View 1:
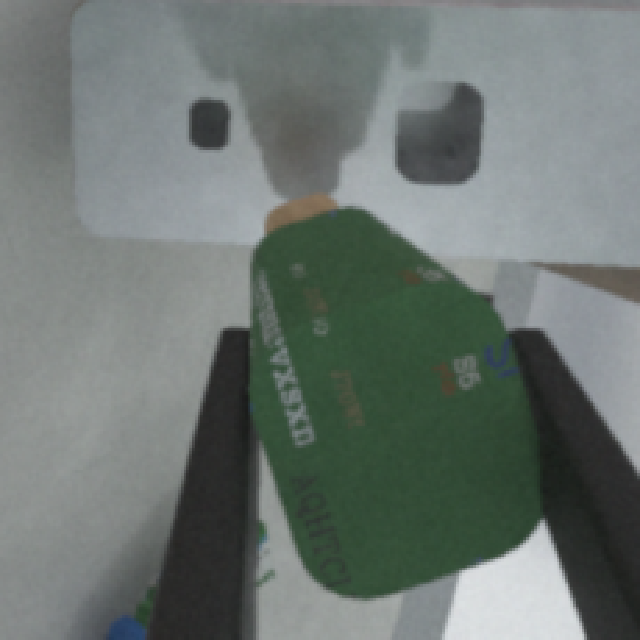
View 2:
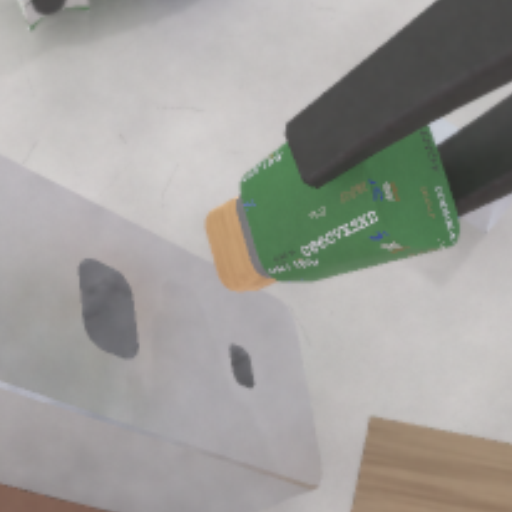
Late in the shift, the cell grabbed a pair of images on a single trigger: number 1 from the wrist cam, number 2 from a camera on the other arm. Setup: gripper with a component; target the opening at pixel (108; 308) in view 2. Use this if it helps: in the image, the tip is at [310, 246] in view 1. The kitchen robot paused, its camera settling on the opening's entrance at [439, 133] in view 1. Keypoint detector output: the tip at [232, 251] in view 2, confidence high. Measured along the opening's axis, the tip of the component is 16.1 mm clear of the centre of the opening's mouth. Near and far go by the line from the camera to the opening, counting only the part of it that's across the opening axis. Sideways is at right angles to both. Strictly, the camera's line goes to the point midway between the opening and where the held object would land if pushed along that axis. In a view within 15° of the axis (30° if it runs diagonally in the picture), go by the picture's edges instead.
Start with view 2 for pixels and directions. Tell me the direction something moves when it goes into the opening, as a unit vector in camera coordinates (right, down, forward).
[-0.79, 0.34, 0.51]
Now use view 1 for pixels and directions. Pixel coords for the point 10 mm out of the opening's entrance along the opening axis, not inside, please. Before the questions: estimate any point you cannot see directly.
[452, 155]
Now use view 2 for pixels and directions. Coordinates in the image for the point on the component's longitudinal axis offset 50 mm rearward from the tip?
[402, 169]
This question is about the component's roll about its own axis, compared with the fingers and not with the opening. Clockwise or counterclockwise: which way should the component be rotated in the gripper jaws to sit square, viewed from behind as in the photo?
Clockwise
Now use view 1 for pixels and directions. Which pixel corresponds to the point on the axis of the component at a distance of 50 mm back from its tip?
[399, 438]
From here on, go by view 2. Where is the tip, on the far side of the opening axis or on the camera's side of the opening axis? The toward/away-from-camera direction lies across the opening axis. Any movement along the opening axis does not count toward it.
Far side
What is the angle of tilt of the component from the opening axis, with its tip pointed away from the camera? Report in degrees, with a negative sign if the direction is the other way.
11
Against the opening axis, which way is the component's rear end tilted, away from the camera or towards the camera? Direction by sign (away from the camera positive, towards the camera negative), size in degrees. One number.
-11
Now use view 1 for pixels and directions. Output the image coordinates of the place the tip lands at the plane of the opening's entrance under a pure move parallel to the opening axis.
[304, 204]
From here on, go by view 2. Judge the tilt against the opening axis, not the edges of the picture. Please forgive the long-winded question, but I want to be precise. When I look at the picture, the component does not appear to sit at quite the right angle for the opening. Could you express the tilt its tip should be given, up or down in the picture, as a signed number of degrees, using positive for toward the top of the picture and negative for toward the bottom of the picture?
-2°
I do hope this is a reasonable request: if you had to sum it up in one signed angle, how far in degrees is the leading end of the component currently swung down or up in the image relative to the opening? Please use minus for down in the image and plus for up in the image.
+2°
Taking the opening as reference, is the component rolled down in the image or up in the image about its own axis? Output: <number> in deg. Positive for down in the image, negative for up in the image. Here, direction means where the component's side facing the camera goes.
18
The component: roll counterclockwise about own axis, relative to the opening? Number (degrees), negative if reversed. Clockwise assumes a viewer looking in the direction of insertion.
18
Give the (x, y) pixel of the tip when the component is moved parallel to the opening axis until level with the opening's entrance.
[179, 279]
